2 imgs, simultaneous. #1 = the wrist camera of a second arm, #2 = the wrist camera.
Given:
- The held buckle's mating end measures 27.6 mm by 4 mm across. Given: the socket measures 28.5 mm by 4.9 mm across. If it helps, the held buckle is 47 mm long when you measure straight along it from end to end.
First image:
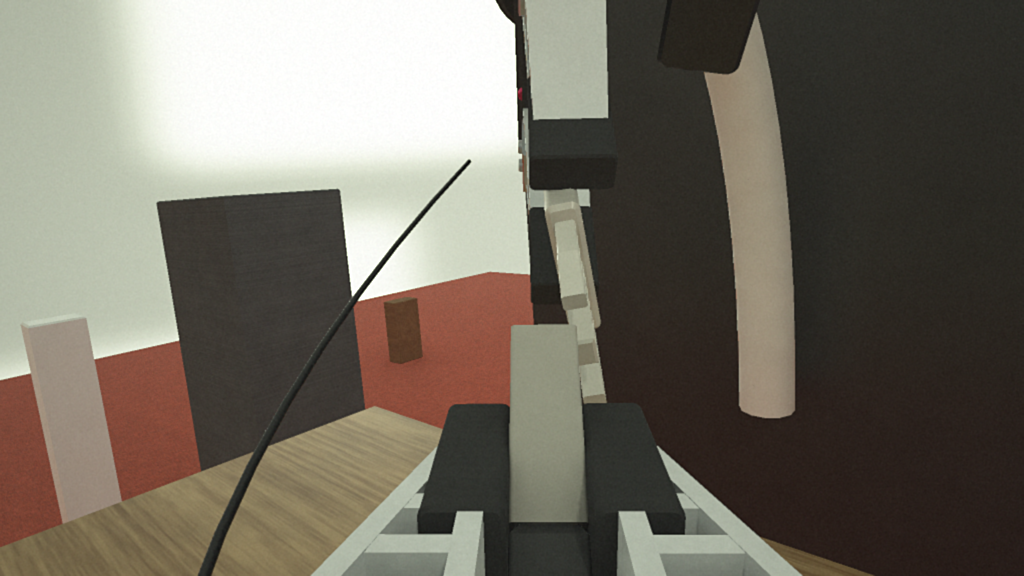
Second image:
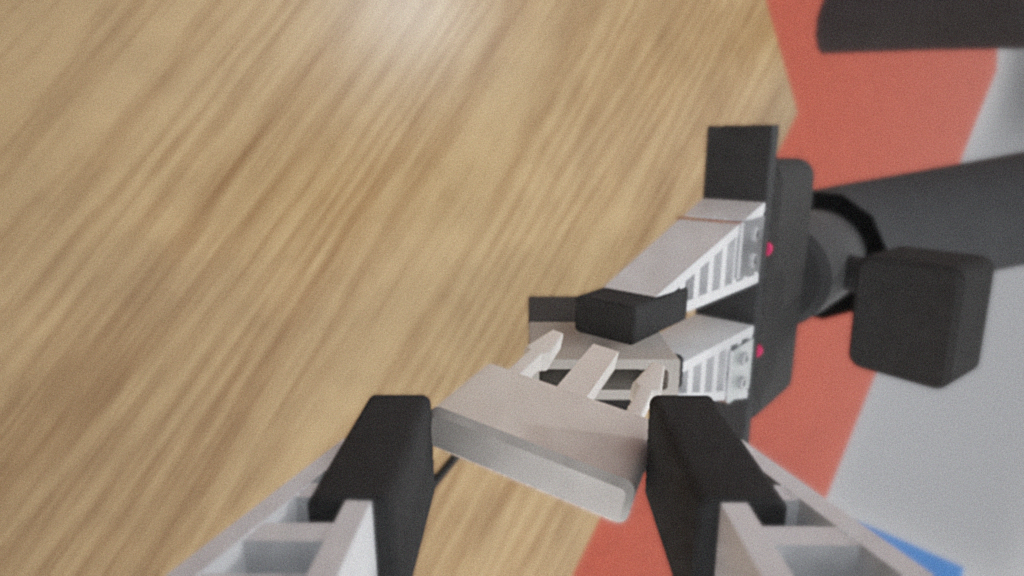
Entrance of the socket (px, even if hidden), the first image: (542, 377)
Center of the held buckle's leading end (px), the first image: (585, 354)
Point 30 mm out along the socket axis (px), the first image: (539, 239)
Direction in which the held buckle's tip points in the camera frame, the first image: [-0.02, 0.54, -0.84]
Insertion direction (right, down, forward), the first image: [-0.01, 0.81, -0.58]
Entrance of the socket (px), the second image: (603, 379)
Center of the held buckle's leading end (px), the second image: (604, 355)
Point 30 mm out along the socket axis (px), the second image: (625, 447)
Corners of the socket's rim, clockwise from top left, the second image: (539, 369), (669, 369), (667, 390), (538, 389)
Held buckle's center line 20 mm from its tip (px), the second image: (576, 392)
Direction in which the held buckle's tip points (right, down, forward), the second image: [0.39, -0.23, 0.89]
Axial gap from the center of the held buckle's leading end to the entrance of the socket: 4.7 mm
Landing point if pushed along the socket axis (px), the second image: (601, 347)
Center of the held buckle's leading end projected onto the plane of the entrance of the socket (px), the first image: (587, 379)
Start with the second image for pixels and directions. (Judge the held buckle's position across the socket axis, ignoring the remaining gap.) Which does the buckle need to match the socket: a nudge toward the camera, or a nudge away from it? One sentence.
It needs a nudge away from the camera.
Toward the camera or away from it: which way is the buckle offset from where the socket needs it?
Toward
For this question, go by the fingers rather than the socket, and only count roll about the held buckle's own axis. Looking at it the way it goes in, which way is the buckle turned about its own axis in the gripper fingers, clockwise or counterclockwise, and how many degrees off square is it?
11° clockwise
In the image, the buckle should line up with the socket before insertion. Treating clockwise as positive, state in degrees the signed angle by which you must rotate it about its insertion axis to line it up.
-11°
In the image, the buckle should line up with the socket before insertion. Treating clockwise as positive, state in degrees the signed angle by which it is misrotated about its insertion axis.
+11°
